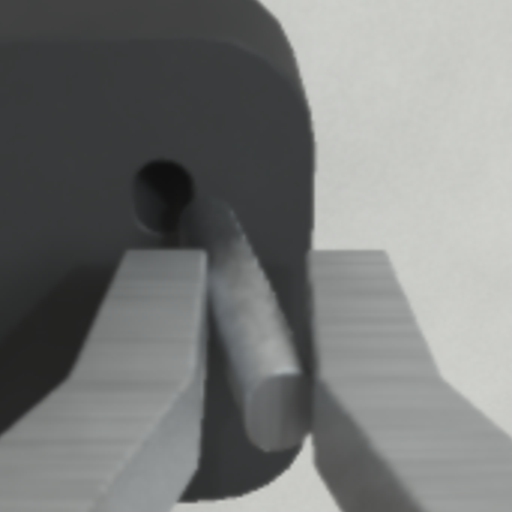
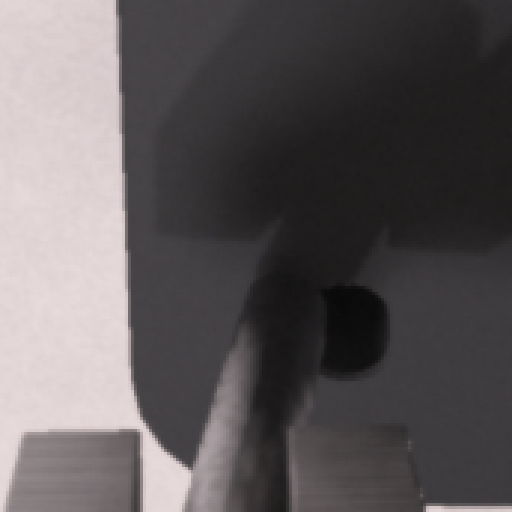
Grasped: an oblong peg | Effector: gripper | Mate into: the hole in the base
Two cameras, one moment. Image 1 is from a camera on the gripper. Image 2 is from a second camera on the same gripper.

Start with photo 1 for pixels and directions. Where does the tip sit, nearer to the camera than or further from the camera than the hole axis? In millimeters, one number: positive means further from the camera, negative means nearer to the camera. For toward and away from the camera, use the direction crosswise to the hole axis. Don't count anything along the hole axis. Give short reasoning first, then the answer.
Photo 1: tip at [206, 230], hole at [163, 199]
Photo 2: tip at [286, 316], hole at [347, 333]
Let g be the gap along the axis, d the offset away from photo 1's camera, and s the offset to the right in photo 1
s ≈ 4.7 mm
In photo 1 it looks 3.0 mm out along the axis: 0.44 g + 0.9 d - 0.04 s = 3.0
In photo 2 it looks -1.2 mm out along the axis: 0.7 g - 0.71 d - 0.07 s = -1.2
Solving: g = 1.6 mm, d = 2.8 mm
So: 2.8
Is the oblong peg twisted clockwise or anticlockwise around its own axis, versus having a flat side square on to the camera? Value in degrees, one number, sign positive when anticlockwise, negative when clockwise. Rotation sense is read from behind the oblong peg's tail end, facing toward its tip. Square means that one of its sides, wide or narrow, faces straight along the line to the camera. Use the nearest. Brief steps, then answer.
Across its tip, its midline runs from [178, 233] to [233, 227]
Square to the camera, that would run from [180, 241] to [232, 219]
So it's rolled about 19° clockwise
So: -19
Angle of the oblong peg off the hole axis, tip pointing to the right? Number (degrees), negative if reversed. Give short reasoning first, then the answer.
Tip at [206, 230]
30 mm back along its center line: [277, 398]
If it were straight, that would be at [211, 403]
The difference has a component of 65.5 px to the right
At about 12.17 px/mm, that's 65.5 / 12.17 = 5.4 mm
Its tail end leans asin(5.4 / 30) = 10° that way, so its tip points to the left
So: -10
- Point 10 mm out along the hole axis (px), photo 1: [160, 244]
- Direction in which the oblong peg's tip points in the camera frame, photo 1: [-0.23, -0.52, 0.82]
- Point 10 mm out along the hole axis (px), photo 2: [350, 444]
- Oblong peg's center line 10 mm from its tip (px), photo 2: [257, 425]
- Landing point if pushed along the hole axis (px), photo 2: [286, 299]
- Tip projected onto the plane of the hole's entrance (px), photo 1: [206, 223]
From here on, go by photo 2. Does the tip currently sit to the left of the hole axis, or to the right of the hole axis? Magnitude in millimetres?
4.5 mm left
